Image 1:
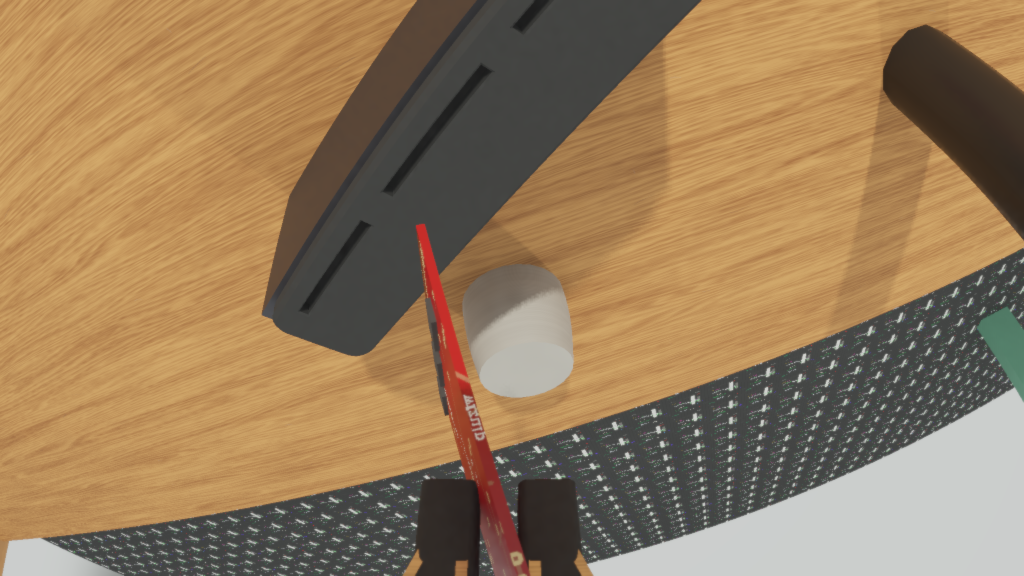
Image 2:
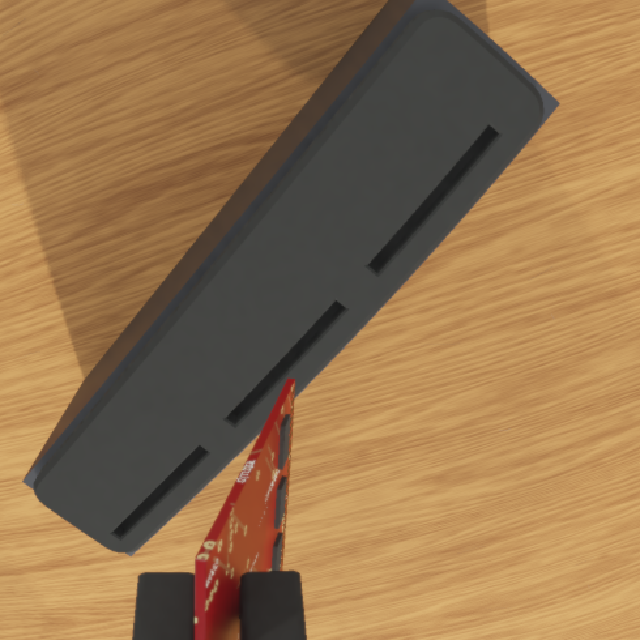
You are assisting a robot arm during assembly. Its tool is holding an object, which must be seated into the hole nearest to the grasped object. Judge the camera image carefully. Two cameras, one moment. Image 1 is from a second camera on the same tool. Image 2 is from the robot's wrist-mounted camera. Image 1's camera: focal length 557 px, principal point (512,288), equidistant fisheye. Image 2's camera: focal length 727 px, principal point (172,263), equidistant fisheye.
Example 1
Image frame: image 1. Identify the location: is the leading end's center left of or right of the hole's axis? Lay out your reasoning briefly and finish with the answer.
Leading end at (430,306), hole at (433,135)
Gap along the axis ≈ 63.2 mm
Pushed straight in, it lands at (423,148)
Its miss has a component of 10.2 px left
Scale that way ≈ 3.38 px/mm
Offset = 10.2 / 3.38 = 3.0 mm
Final answer: left
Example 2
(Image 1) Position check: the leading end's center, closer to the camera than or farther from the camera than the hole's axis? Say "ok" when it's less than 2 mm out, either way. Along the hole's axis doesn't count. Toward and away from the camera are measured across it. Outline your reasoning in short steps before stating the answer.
Image 1: leading end at (430,306), hole at (433,135)
Image 2: leading end at (285,481), hole at (283,366)
Let g be the gap along the axis, d the offset away from image 1's camera, and s the offset to the right in image 1
s ≈ -3.0 mm
In image 1 it looks 35.7 mm out along the axis: 0.51 g + 0.86 d + 0.02 s = 35.7
In image 2 it looks 25.1 mm out along the axis: 0.46 g - 0.89 d + 0.01 s = 25.1
Solving: g = 62.9 mm, d = 4.3 mm
Final answer: farther
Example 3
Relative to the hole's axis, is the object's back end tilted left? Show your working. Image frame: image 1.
Leading end at (430,306)
50 mm back along its center line: (495,533)
If it were straight, that would be at (448,535)
The difference has a component of 47.3 px right
At about 6.03 px/mm, that's 47.3 / 6.03 = 7.8 mm
Its back end leans asin(7.8 / 50) = 9° that way, so its leading end points left
Final answer: no
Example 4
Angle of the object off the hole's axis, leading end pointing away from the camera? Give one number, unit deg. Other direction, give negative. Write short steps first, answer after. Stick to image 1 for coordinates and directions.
If it were straight, the object would be seen about 48° from end-on
It's seen about 53° from end-on
Its back end leans 53 - 48 = 5° farther from the camera, so its leading end points closer to the camera
Final answer: -5
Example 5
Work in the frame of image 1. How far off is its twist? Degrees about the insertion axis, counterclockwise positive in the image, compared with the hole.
+38
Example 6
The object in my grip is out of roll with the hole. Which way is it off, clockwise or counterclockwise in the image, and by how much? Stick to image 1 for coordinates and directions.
Counterclockwise, by 38°.
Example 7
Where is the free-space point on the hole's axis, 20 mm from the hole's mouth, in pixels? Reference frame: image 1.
(435,173)
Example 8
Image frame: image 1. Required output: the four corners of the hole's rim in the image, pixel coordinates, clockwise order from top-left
(481,65), (492,72), (392,197), (382,192)
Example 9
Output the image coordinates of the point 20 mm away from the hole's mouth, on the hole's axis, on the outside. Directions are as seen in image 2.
(280,400)
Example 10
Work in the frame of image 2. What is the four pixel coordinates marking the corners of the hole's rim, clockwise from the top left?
(336,300), (346,309), (235,425), (225,418)
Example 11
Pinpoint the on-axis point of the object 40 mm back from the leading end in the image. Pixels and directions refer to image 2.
(239,595)
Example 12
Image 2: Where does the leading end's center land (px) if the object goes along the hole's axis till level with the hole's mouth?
(294,354)
